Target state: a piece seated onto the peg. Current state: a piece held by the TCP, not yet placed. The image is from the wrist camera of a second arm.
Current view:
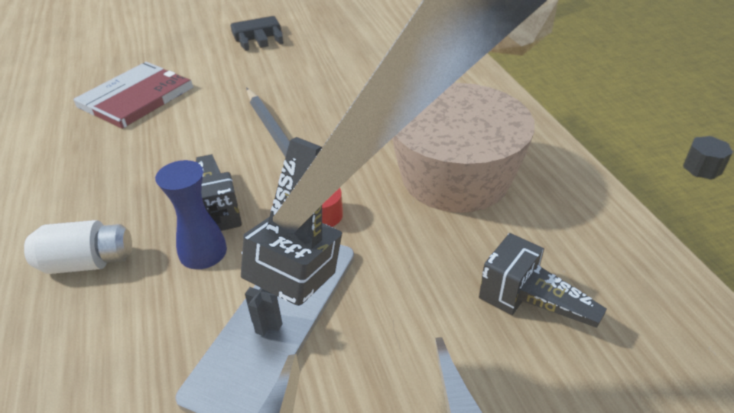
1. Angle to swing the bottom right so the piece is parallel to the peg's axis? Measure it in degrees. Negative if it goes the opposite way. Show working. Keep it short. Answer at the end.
Bottom at (289, 274)
50 mm back along its center line: (305, 150)
If it were straight, that would be at (270, 164)
The difference has a component of 38.1 px right
At about 3.23 px/mm, that's 38.1 / 3.23 = 11.8 mm
Its rear end leans asin(11.8 / 50) = 14° that way, so its bottom points left
So: +14
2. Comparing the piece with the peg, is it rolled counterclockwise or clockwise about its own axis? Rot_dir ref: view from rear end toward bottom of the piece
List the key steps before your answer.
Across its bottom, its midline runs from (260, 260) to (319, 288)
Matched to the peg, that would run from (258, 262) to (320, 287)
So it's rolled about 5° clockwise
So: Clockwise
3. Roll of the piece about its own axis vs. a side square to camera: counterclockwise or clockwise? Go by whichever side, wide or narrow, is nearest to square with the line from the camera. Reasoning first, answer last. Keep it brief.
Across its bottom, its midline runs from (260, 260) to (319, 288)
Square to the camera, that would run from (253, 270) to (324, 278)
So it's rolled about 29° clockwise
So: Clockwise
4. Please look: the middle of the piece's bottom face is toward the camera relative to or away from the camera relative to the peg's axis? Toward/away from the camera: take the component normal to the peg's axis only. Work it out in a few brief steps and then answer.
Bottom at (289, 274), peg at (260, 291)
Gap along the axis ≈ 33.9 mm
Pushed straight on, it lands at (298, 330)
Its miss has a component of 46.8 px toward the camera
Scale that way ≈ 1.9 px/mm
Offset = 46.8 / 1.9 = 24.6 mm
So: Toward
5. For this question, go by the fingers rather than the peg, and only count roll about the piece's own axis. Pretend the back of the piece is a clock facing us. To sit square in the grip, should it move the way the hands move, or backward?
It should move backward, 16°.
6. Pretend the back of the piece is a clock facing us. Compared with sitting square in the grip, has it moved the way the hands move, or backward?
It has moved the way the hands move, 16°.
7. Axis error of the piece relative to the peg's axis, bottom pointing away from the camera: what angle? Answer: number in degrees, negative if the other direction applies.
-8
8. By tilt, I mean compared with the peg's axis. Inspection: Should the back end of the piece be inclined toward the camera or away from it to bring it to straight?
The back end should be inclined 8° toward the camera.
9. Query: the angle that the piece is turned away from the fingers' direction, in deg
27°
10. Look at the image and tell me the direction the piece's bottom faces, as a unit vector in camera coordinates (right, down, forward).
[-0.17, 0.85, 0.50]
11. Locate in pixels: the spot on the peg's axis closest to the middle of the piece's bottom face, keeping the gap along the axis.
(247, 235)
